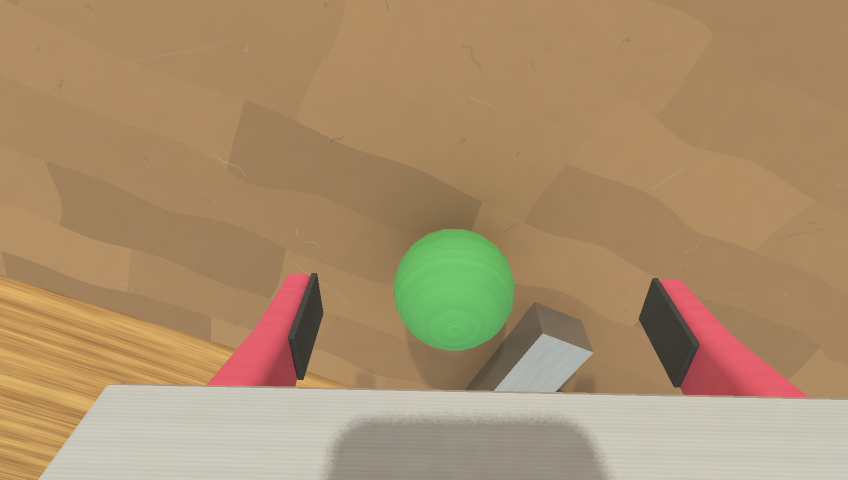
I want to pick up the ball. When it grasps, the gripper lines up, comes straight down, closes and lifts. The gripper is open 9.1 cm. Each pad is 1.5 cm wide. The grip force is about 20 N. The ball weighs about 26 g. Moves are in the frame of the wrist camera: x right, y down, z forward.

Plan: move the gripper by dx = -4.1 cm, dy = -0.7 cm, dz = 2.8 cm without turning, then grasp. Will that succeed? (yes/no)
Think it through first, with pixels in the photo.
Open fingertips: [219, 262] and [484, 266]
Their height above the table: 2.6 cm
Way in: a finger hits the ball at [488, 308].
Answer: no

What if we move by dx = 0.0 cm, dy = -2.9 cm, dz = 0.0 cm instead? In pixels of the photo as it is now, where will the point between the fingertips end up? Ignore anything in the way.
[481, 191]

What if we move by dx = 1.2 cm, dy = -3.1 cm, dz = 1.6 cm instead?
[514, 190]

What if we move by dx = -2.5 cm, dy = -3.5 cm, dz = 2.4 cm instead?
[397, 183]

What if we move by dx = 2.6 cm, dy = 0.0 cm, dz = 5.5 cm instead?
[530, 279]
